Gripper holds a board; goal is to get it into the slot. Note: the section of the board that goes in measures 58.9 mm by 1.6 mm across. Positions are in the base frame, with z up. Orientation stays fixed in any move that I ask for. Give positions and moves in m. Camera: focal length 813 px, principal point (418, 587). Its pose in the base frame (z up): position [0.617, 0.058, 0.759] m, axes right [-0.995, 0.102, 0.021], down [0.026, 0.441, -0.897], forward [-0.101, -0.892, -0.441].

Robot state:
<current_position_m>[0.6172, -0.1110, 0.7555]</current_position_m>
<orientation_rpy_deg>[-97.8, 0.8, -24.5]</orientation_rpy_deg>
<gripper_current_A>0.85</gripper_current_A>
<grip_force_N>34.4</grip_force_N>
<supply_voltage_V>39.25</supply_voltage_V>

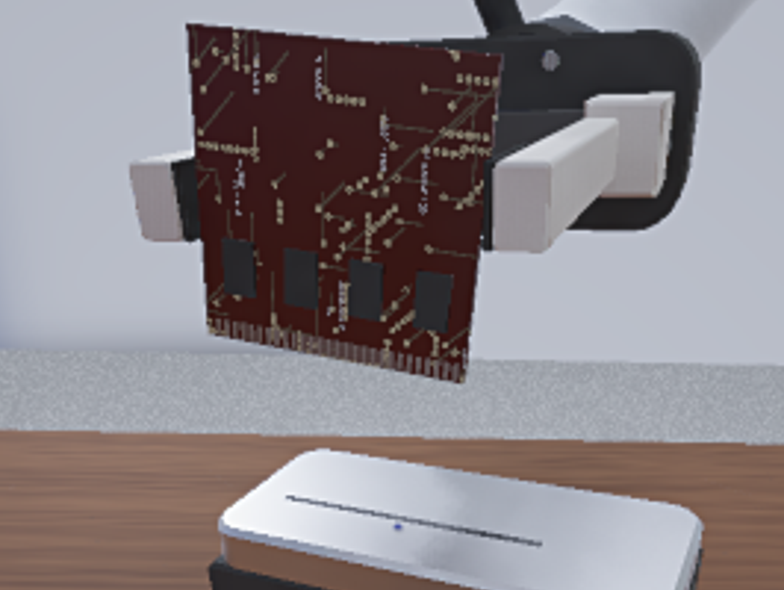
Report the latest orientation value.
[-97.8, 0.8, -24.5]
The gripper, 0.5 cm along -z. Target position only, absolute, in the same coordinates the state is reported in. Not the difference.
[0.6172, -0.1110, 0.7505]
